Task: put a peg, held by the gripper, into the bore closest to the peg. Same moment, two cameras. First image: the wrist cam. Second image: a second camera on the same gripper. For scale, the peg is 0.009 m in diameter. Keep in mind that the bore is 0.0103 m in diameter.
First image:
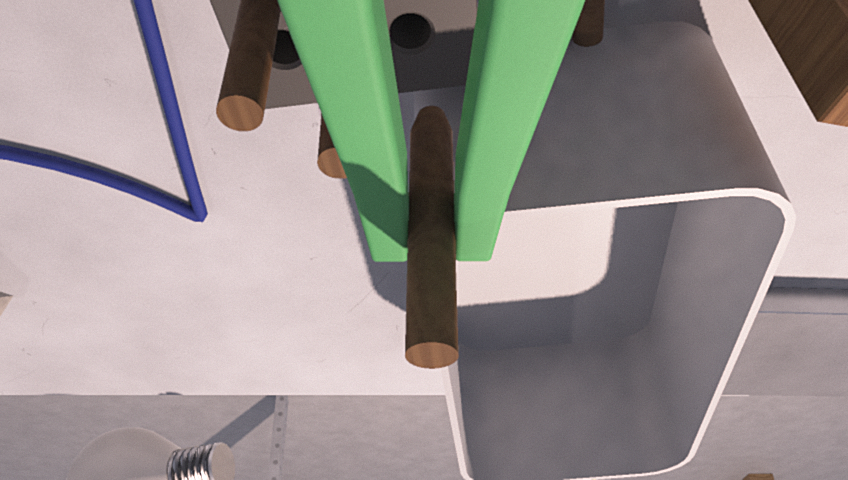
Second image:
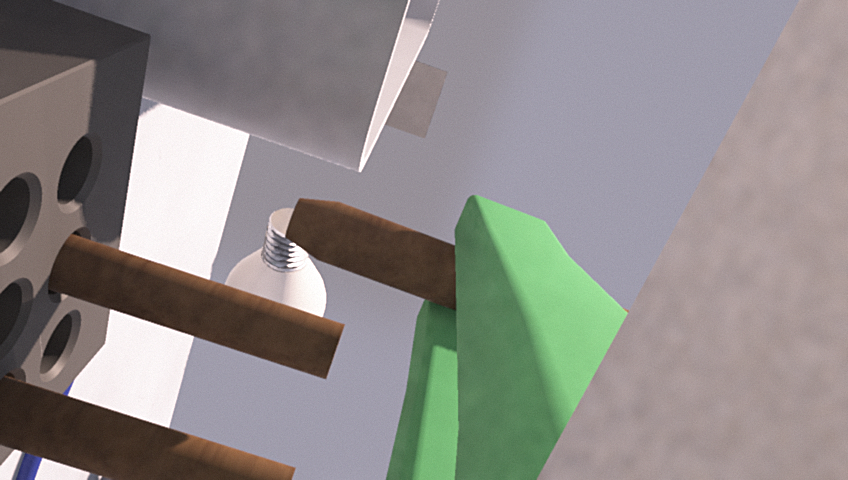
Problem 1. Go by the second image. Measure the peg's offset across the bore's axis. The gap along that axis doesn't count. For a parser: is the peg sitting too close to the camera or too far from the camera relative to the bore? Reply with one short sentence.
It is too close to the camera.
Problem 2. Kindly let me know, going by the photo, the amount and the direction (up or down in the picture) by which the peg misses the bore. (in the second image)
Up, 3.6 mm
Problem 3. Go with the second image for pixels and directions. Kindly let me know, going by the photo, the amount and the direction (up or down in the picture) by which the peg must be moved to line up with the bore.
Down, 3.6 mm
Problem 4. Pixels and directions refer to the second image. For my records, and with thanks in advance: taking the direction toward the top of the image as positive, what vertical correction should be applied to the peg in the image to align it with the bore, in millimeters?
-3.6 mm
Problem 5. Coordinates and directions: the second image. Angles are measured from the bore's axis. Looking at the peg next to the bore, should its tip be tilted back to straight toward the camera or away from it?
Its tip should be tilted back away from the camera.
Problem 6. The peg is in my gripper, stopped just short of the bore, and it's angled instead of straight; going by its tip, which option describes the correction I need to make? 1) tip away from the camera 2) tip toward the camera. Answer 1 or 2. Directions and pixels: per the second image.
1
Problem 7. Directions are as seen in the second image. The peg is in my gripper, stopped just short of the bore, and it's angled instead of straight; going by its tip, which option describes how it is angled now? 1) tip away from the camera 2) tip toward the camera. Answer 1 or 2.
2
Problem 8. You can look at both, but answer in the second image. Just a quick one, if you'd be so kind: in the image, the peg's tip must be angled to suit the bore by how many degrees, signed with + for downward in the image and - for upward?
+1.6°
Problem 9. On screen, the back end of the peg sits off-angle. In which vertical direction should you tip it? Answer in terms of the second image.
Up
